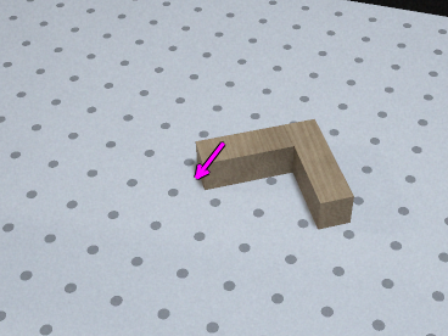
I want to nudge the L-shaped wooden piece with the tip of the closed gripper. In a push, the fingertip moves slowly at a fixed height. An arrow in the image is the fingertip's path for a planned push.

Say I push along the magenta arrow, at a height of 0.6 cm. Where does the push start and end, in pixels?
From [222, 144] to [197, 176]

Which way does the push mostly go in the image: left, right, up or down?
down

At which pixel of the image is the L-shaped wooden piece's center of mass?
[283, 165]

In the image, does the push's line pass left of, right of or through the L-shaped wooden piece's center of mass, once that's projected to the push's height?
Left of it

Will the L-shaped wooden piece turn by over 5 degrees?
Yes.
